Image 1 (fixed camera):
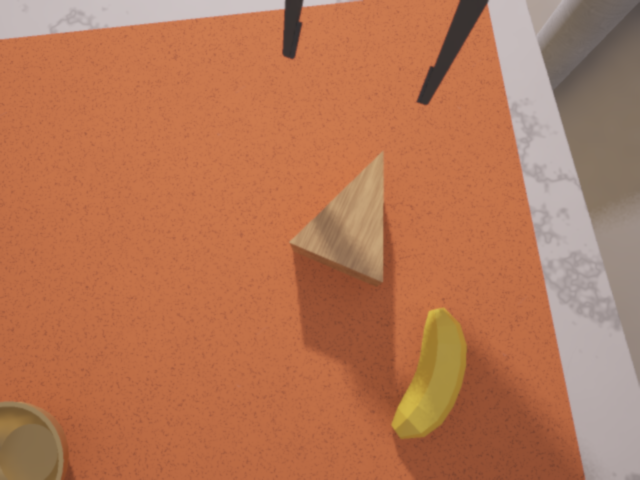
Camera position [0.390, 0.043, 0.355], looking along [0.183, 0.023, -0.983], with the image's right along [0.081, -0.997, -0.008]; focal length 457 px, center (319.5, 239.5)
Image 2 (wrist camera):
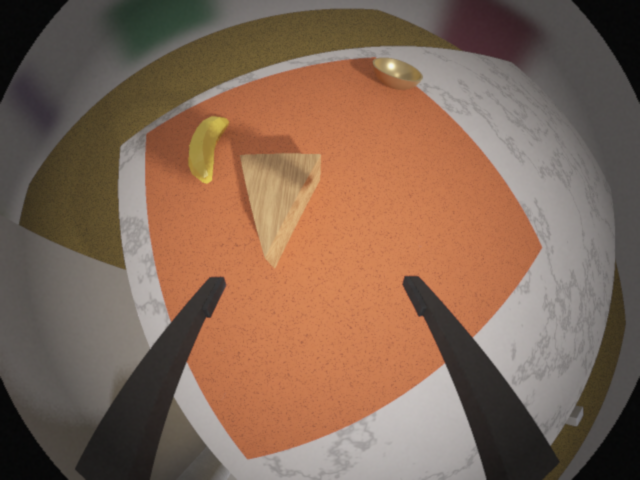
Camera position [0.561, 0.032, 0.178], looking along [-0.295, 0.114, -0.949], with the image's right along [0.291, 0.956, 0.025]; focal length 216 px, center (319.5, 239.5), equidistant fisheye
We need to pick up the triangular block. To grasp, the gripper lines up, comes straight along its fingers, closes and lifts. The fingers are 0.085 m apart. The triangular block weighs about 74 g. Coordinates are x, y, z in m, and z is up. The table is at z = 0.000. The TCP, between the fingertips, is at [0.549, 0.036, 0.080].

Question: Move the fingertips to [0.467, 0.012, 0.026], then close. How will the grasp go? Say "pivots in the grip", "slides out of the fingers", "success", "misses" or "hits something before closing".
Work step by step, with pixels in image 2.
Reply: Open fingertips: [212, 202] and [309, 199]
Their height above the table: 0.026 m
Way in: clear.
The fingers overlap it by 0.021 m from their tips.
Width at the pads: 0.039 m
Once gripped, the pads press on it about 20° from head-on.
Weight: about 74 g
Center of mass: [277, 194]
The pads can hold that.
Answer: success

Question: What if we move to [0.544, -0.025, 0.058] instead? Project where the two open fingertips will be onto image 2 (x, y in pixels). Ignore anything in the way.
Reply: [159, 297] and [282, 308]

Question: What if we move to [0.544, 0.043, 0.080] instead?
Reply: [236, 265] and [410, 264]

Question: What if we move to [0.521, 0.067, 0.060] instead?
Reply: [279, 226] and [415, 226]

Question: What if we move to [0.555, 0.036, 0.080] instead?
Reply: [228, 292] and [406, 291]

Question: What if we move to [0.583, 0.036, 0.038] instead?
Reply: [263, 338] and [393, 334]

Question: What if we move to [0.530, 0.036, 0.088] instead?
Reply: [213, 238] and [394, 238]

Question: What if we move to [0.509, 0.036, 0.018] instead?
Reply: [247, 242] and [353, 242]

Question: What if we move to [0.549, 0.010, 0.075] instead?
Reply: [188, 292] and [352, 298]
